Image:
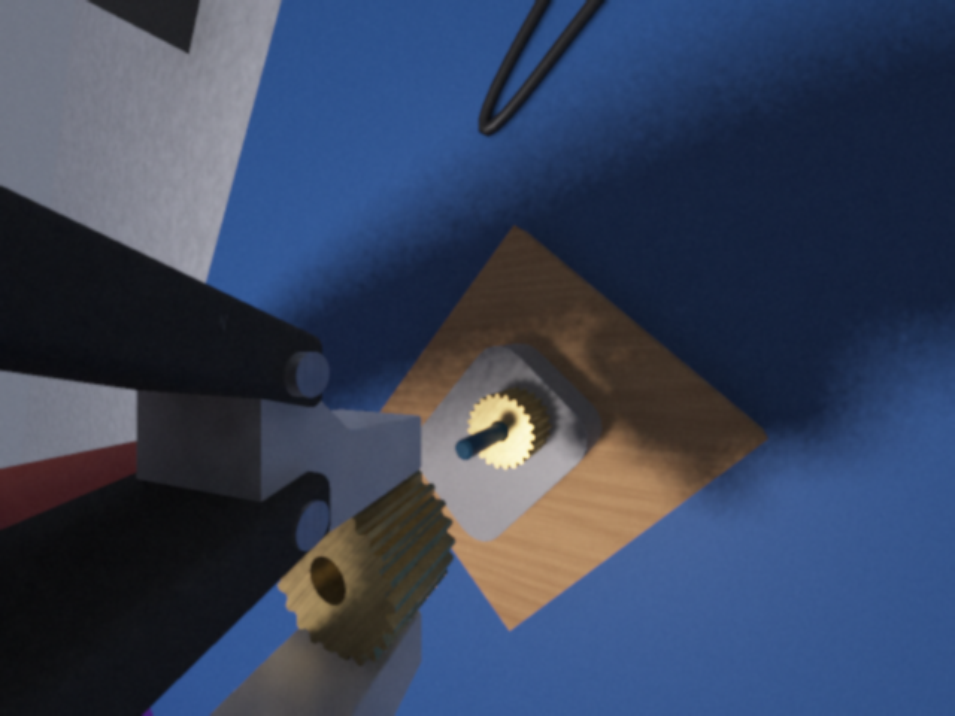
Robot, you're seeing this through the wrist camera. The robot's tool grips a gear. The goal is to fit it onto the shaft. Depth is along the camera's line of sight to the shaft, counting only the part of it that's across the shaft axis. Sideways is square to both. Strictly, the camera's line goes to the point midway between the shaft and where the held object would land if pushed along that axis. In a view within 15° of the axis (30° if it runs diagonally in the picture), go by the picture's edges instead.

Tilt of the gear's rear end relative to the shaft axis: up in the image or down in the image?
down
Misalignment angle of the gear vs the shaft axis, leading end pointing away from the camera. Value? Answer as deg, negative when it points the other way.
+1.8
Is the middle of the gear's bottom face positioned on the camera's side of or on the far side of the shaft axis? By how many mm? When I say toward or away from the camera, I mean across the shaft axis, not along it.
camera's side, 8 mm
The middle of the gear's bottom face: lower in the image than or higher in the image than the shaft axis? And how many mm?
lower, 7 mm
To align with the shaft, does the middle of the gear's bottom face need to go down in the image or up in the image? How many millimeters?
up, 7 mm
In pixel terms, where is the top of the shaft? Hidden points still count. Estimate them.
[462, 450]
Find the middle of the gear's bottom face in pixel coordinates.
[396, 522]
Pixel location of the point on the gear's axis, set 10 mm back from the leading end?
[359, 554]
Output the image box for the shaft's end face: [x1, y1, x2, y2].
[456, 443, 468, 458]
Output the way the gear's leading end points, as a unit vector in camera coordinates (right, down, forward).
[0.45, -0.09, 0.89]
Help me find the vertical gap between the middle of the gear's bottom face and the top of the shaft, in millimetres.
39 mm
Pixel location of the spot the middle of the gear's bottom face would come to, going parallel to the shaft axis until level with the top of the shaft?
[493, 460]
